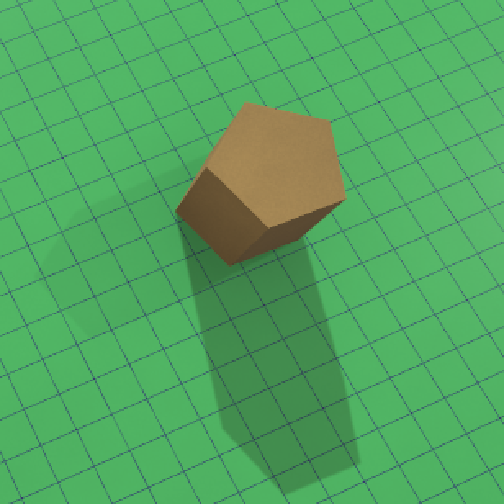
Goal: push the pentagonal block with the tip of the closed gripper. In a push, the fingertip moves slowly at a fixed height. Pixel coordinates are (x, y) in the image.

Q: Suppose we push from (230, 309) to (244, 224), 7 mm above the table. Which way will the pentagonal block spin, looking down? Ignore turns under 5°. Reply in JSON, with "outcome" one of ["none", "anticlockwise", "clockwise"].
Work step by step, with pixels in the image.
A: In the image, it goes mostly up.
The center of mass is at (258, 186). Projected to the push's height, it's at (247, 198).
The push's line passes through the center of mass.
Pushing up, through the center of mass, slides it with almost no turn.
Answer: {"outcome": "none"}
